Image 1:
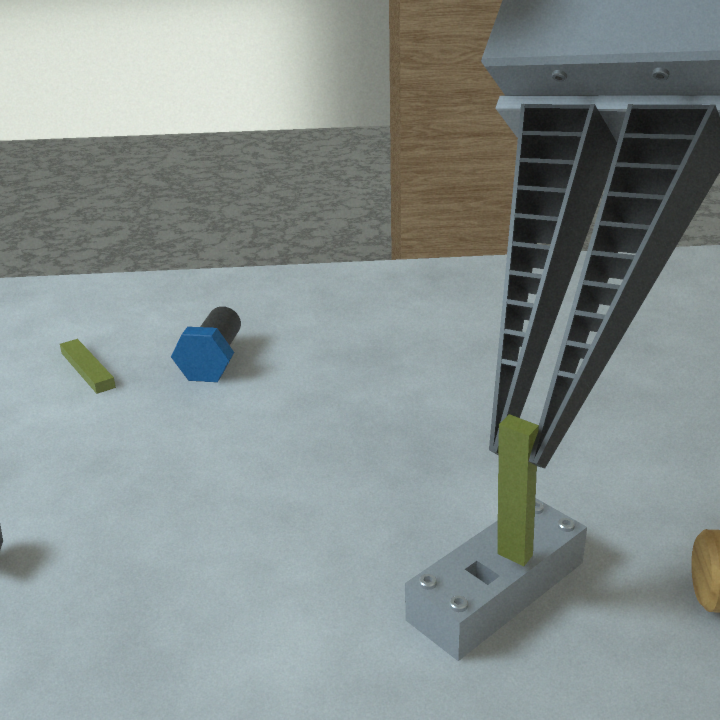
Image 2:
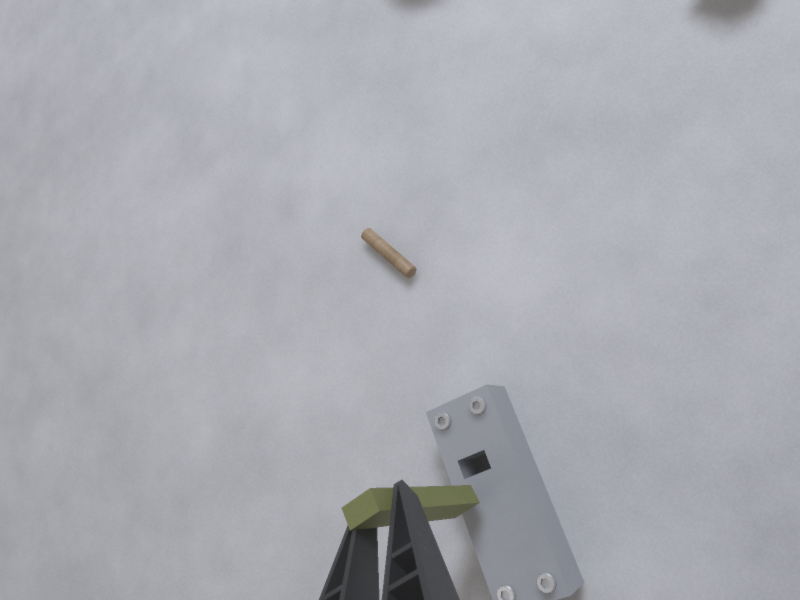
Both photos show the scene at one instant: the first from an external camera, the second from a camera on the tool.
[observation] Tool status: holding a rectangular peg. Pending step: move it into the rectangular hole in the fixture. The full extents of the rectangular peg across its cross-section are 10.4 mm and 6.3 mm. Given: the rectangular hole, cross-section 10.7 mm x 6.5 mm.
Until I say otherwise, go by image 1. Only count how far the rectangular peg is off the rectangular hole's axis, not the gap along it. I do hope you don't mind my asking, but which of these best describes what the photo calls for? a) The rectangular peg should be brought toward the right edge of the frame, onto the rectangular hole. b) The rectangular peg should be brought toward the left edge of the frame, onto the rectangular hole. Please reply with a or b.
b
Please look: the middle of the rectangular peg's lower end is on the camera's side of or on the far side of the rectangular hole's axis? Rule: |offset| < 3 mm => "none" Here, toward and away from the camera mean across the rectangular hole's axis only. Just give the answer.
Far side
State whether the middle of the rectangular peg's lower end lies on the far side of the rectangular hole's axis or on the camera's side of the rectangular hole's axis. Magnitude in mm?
4.4 mm to the far side
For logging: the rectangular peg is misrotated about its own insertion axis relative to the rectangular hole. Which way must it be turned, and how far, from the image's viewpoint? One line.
clockwise 10 degrees
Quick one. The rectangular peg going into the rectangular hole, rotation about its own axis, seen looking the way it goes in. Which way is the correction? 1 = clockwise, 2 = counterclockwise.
1
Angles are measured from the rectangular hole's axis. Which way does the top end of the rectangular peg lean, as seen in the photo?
Left
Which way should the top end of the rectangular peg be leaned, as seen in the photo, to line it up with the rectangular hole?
Right
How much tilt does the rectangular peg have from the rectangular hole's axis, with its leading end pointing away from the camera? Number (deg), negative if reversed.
5
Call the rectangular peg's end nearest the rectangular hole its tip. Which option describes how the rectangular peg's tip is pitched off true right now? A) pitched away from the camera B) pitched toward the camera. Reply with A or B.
A
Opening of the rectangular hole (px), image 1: (482,572)
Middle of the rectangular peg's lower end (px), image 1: (515,554)
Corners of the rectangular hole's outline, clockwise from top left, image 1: (464,569), (476,560), (500,575), (487,585)
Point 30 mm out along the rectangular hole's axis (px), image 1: (485,503)
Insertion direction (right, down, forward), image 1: [0.02, 0.88, 0.47]
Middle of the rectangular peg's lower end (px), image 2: (463,501)
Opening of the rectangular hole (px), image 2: (474,464)
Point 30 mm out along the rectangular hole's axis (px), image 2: (434,471)
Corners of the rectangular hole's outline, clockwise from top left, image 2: (457,460), (484,449), (491,468), (464,479)
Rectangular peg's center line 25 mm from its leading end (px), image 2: (423,504)
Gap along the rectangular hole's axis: 5.7 mm
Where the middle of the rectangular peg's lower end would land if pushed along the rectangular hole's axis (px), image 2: (470,499)
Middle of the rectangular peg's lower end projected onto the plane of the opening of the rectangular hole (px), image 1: (514,567)
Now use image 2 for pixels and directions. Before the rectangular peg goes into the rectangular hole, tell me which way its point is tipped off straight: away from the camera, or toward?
Toward
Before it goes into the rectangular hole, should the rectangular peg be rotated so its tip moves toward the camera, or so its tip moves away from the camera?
It should be rotated so its tip moves away from the camera.
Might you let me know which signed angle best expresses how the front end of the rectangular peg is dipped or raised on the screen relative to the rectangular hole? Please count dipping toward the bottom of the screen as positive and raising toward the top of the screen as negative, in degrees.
+5°
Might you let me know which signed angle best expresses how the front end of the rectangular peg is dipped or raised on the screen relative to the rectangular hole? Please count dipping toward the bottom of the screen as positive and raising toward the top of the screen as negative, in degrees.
+5°
